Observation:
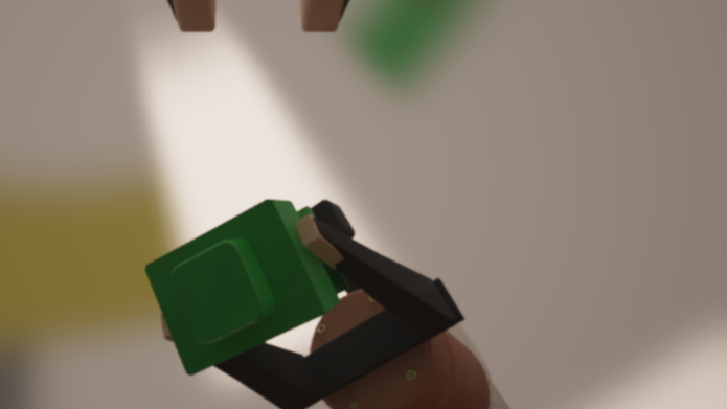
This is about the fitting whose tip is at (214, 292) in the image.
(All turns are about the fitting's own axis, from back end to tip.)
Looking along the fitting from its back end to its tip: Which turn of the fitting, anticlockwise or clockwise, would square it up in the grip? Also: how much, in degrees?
clockwise, 6°
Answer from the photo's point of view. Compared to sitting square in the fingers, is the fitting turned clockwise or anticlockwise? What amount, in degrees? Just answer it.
clockwise, 6°
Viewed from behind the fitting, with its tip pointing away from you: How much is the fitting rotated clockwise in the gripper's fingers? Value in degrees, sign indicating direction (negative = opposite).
-6
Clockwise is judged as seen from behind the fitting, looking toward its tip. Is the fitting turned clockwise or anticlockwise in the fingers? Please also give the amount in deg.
anticlockwise, 6°
